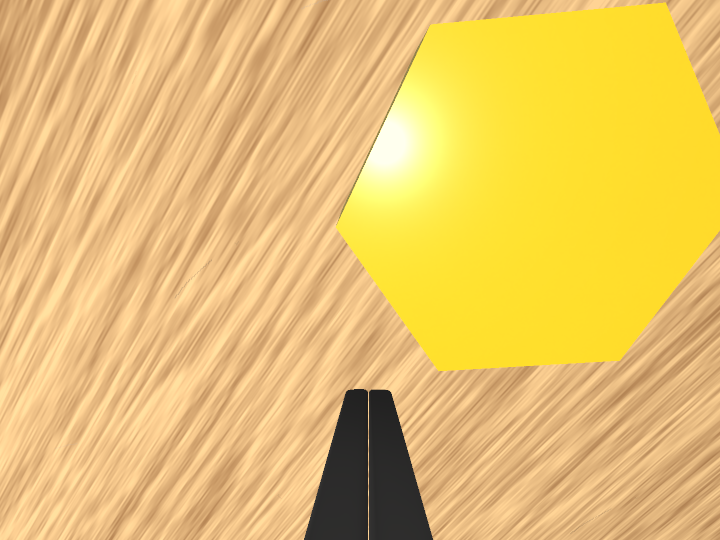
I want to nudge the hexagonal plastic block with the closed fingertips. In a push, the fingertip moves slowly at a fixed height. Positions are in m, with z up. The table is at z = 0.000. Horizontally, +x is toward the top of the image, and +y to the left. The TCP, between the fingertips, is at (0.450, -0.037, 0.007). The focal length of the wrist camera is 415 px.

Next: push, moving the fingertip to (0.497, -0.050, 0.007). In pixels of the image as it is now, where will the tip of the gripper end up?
(417, 245)

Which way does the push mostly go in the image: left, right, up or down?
up

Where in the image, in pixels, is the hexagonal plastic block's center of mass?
(517, 203)

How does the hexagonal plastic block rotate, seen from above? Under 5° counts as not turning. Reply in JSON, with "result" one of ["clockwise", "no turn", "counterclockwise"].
{"result": "clockwise"}
